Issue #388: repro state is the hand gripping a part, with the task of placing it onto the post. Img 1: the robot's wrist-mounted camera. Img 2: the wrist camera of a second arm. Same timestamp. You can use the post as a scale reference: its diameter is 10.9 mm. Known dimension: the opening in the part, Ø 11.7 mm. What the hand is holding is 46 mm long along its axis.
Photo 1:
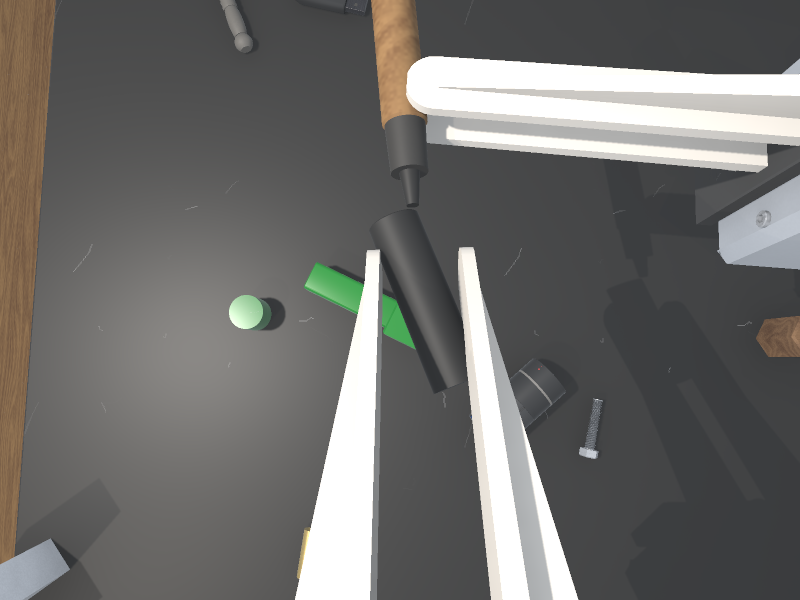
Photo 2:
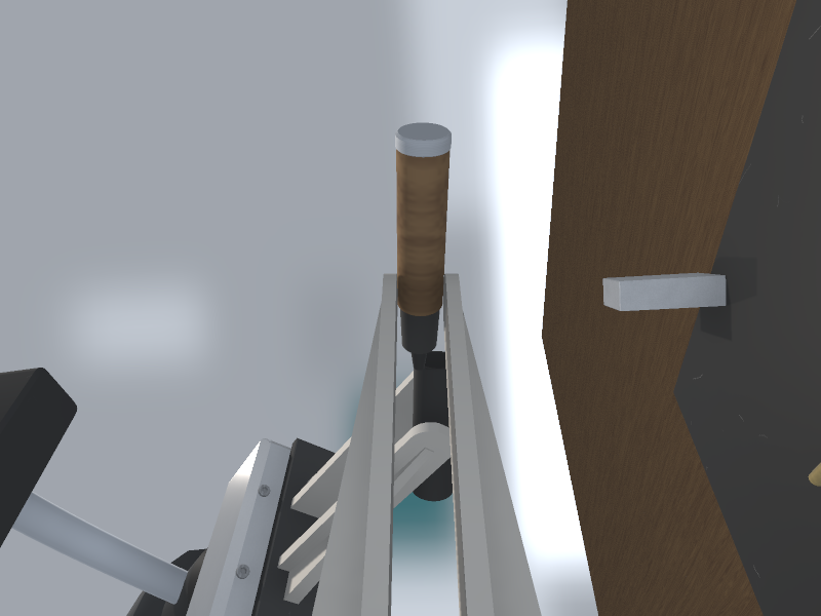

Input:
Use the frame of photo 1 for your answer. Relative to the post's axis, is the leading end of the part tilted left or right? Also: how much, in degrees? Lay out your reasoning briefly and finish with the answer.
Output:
Leading end at (393, 221)
30 mm back along its center line: (435, 326)
If it were straight, that would be at (403, 333)
The difference has a component of 33.3 px right
At about 3.93 px/mm, that's 33.3 / 3.93 = 8.5 mm
Its rear end leans asin(8.5 / 30) = 16° that way, so its leading end points left
Answer: left, 16°
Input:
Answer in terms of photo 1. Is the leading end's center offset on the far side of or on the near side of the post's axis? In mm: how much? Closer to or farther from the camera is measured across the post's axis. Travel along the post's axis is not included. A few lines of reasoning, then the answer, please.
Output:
Photo 1: leading end at (393, 221), post at (412, 205)
Photo 2: leading end at (437, 359), post at (418, 366)
Let g be the gap along the axis, d the offset away from photo 1's camera, and s the offset to the right in photo 1
s ≈ -5.4 mm
In photo 1 it looks 3.7 mm out along the axis: 0.94 g + 0.35 d + 0.01 s = 3.7
In photo 2 it looks 5.4 mm across the axis (right is positive): 1.0 d - 0.03 s = 5.4
Solving: g = 2.0 mm, d = 5.2 mm
Answer: far side, 5.2 mm
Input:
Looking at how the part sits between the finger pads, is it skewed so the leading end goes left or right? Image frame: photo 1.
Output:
left
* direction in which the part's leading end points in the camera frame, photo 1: [-0.36, -0.91, 0.19]
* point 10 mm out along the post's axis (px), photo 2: (418, 391)
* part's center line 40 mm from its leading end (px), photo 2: (433, 472)
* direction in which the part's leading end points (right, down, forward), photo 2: [0.02, -0.94, -0.34]
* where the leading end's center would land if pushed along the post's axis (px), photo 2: (437, 354)
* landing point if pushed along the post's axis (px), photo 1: (392, 214)
